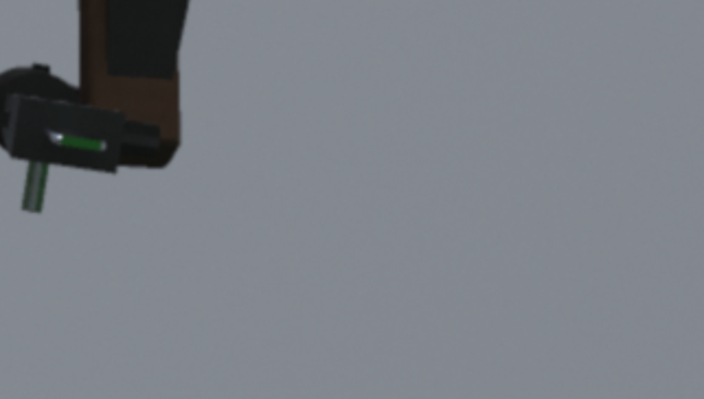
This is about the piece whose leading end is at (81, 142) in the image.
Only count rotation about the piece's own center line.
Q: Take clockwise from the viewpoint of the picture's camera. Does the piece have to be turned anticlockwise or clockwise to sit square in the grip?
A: anticlockwise

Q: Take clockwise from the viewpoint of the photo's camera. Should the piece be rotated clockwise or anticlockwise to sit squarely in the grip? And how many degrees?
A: anticlockwise, 5.3°
